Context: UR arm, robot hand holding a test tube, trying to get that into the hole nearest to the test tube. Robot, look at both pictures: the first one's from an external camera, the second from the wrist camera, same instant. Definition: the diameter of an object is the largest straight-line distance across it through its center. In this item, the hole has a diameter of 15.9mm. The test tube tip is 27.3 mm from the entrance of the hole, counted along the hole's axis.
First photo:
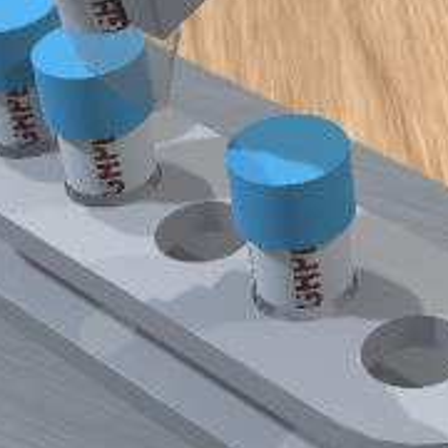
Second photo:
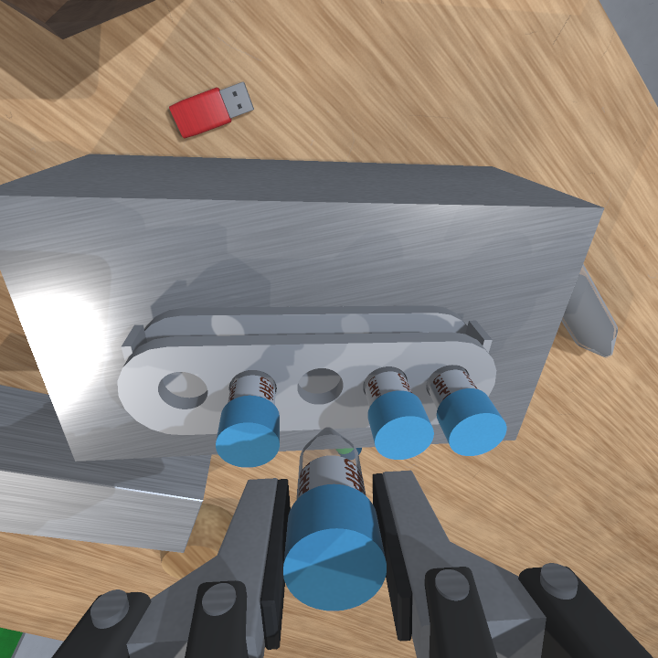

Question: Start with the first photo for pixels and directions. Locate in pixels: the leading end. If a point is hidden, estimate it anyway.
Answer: (155, 103)
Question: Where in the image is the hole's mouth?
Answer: (204, 231)
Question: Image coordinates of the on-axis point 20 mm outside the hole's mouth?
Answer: (187, 126)
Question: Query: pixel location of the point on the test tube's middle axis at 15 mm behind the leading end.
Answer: (126, 32)
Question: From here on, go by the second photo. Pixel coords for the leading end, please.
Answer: (327, 433)
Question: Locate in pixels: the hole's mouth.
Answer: (320, 386)
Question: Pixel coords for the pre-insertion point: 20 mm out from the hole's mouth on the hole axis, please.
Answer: (326, 428)
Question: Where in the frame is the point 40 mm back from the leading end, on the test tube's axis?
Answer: (333, 545)
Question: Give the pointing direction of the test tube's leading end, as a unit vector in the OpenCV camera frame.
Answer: [-0.03, -0.28, 0.96]
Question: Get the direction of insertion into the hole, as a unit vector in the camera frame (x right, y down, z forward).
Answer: [-0.10, -0.51, 0.86]
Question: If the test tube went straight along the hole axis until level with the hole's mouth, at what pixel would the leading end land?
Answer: (319, 374)
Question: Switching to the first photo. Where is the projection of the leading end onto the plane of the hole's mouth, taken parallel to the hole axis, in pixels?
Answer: (180, 248)
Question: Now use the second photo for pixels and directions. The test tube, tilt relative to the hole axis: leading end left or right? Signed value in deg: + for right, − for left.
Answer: 3
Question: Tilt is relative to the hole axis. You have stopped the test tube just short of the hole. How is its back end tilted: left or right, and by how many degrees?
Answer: Left, 3°
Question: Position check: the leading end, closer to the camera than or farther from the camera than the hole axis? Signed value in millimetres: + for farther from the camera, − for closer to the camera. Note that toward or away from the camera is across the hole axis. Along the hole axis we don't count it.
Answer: -5.4
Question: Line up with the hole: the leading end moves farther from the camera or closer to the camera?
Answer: farther
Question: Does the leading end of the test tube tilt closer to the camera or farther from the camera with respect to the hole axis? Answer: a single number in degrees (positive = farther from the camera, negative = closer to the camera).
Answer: 15
